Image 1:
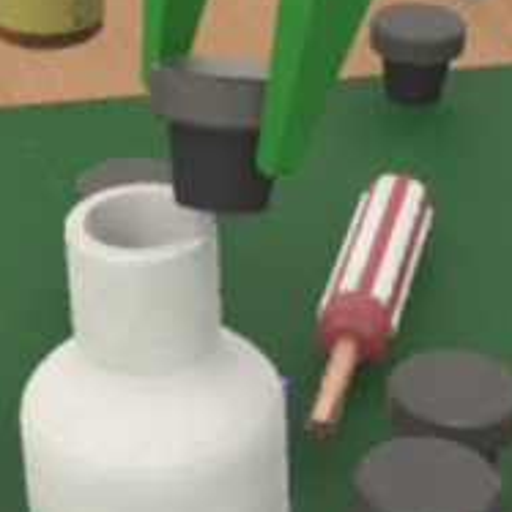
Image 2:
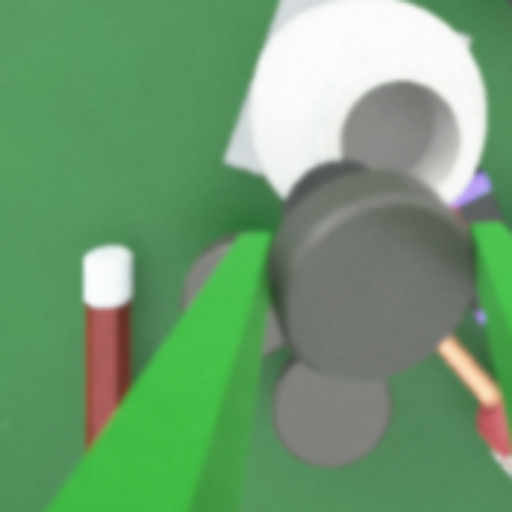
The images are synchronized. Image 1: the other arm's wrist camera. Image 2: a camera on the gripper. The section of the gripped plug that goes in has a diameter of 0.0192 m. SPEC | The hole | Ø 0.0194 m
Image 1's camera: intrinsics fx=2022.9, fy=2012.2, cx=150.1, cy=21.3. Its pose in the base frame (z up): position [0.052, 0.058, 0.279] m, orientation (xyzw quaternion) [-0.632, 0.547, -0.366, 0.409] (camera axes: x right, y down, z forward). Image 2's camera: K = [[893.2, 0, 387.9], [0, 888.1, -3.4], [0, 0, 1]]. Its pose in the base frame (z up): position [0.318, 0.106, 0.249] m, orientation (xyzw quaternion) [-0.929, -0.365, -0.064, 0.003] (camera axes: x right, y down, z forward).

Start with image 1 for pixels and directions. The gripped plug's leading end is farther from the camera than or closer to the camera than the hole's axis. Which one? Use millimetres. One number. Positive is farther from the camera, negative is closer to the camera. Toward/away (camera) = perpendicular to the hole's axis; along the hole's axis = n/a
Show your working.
Leading end at [220, 204], hole at [140, 219]
Gap along the axis ≈ 4.4 mm
Pushed straight in, it lands at [222, 226]
Its miss has a component of 11.7 px closer to the camera
Scale that way ≈ 2.99 px/mm
Offset = 11.7 / 2.99 = 3.9 mm
So: -3.9

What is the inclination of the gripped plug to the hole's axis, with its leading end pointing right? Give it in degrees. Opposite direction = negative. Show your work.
Leading end at [220, 204]
20 mm back along its center line: [230, 86]
If it were straight, that would be at [216, 97]
The difference has a component of 15.7 px right
At about 6.09 px/mm, that's 15.7 / 6.09 = 2.6 mm
Its tail end leans asin(2.6 / 20) = 7° that way, so its leading end points left
So: -7

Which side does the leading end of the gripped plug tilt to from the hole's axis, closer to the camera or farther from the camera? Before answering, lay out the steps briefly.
If it were straight, the gripped plug would be seen about 60° from end-on
It's seen about 79° from end-on
Its tail end leans 79 - 60 = 19° farther from the camera, so its leading end points closer to the camera
So: closer
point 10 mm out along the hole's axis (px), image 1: [137, 168]
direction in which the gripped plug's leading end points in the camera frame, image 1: [-0.07, 0.99, 0.11]
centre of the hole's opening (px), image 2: [401, 140]
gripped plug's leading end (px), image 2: [334, 207]
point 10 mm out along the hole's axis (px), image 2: [412, 149]
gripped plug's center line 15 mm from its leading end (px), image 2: [363, 259]
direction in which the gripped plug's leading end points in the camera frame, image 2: [-0.32, -0.26, 0.91]
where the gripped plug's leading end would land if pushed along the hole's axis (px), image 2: [331, 201]
